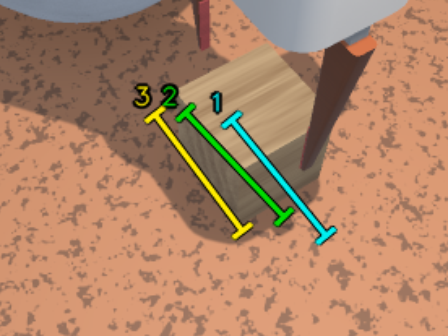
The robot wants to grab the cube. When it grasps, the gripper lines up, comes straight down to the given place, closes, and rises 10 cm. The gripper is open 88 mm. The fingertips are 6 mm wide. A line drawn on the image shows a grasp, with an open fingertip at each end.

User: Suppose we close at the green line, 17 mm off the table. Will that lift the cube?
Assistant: Yes.
